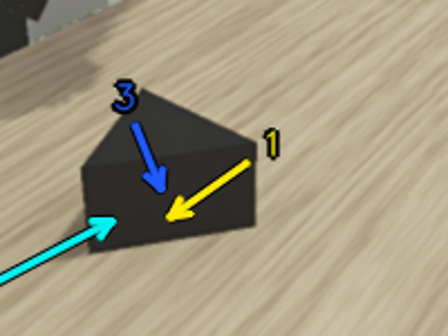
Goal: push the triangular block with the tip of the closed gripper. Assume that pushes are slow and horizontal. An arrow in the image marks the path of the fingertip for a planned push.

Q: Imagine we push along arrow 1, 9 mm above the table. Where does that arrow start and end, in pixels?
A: From [246, 163] to [170, 216]

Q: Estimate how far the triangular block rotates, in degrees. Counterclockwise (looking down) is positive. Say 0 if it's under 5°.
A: -31
